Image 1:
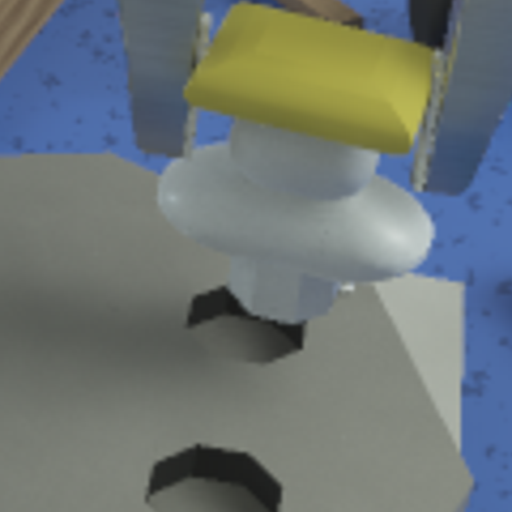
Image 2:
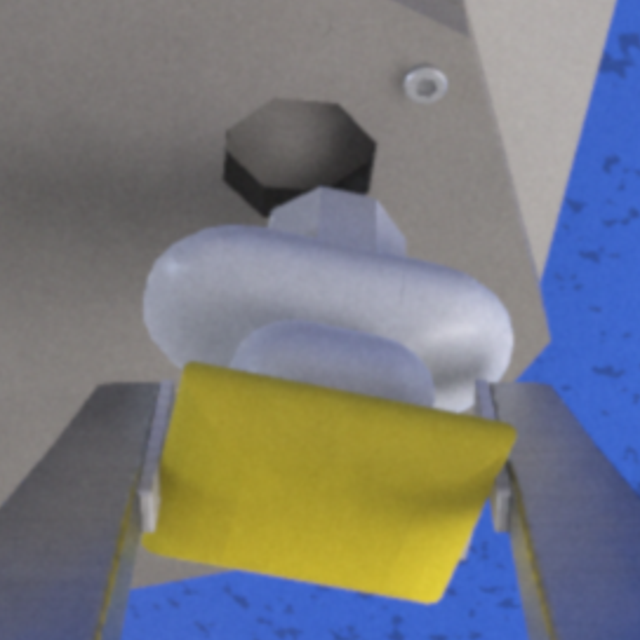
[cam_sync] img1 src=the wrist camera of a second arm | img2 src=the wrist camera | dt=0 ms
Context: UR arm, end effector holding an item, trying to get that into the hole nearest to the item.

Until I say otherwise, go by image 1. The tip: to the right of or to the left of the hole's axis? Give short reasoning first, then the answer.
Tip at (283, 290), hole at (247, 322)
Gap along the axis ≈ 11.0 mm
Pushed straight in, it lands at (272, 342)
Its miss has a component of 29.2 px to the right
Scale that way ≈ 6.19 px/mm
Offset = 29.2 / 6.19 = 4.7 mm
Answer: right

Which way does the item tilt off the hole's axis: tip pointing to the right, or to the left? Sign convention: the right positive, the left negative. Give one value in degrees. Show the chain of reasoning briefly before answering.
Tip at (283, 290)
30 mm back along its center line: (308, 130)
If it were straight, that would be at (315, 132)
The difference has a component of 7.4 px to the left
At about 6.85 px/mm, that's 7.4 / 6.85 = 1.1 mm
Its back end leans asin(1.1 / 30) = 2° that way, so its tip points to the right
Answer: 2

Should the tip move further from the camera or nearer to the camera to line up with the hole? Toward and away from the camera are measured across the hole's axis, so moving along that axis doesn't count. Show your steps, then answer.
Image 1: tip at (283, 290), hole at (247, 322)
Image 2: tip at (332, 241), hole at (299, 162)
Let g be the gap along the axis, d the offset away from image 1's camera, and s the offset to the right in image 1
s ≈ 4.7 mm
In image 1 it looks 6.2 mm out along the axis: 0.77 g + 0.63 d - 0.01 s = 6.2
In image 2 it looks 9.7 mm out along the axis: 0.59 g - 0.8 d + 0.07 s = 9.7
Solving: g = 11.0 mm, d = -3.6 mm
Answer: further

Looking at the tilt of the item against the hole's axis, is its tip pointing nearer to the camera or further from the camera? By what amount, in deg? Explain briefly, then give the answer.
Tip at (283, 290)
30 mm back along its center line: (308, 130)
If it were straight, that would be at (315, 132)
The difference has a component of 1.0 px further from the camera
At about 3.68 px/mm, that's 1.0 / 3.68 = 0.3 mm
Its back end leans asin(0.3 / 30) = 1° that way, so its tip points nearer to the camera
Answer: nearer, 1 degree

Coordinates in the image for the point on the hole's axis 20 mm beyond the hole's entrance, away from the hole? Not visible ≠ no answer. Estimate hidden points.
(265, 225)

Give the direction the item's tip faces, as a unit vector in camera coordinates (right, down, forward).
[-0.19, 0.77, 0.61]

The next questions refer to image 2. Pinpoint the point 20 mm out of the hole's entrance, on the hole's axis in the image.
(296, 264)

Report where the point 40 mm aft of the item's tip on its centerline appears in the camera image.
(320, 495)

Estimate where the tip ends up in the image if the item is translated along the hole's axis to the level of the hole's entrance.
(332, 187)
